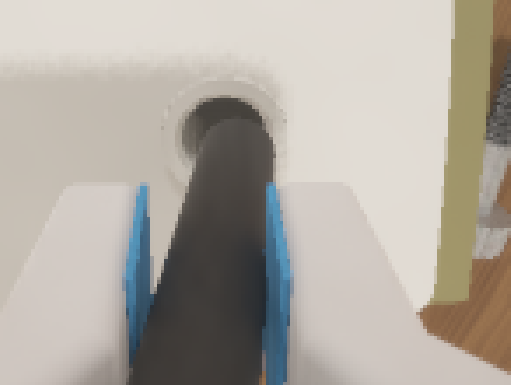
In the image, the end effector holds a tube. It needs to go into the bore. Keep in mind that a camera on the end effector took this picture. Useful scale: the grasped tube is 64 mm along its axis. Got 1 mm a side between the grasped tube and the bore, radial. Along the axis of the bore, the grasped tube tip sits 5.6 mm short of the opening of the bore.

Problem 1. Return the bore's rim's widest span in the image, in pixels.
87
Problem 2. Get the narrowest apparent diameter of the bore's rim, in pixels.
79
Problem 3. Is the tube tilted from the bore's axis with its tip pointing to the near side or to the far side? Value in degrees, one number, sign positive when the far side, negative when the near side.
3.7
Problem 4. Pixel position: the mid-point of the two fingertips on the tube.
(208, 264)
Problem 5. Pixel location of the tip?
(237, 154)
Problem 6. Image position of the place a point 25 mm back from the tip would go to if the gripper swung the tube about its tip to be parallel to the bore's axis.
(246, 244)
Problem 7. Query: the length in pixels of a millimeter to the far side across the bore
6.5
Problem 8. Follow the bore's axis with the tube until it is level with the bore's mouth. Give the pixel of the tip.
(236, 138)
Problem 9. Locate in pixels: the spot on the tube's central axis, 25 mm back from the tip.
(223, 232)
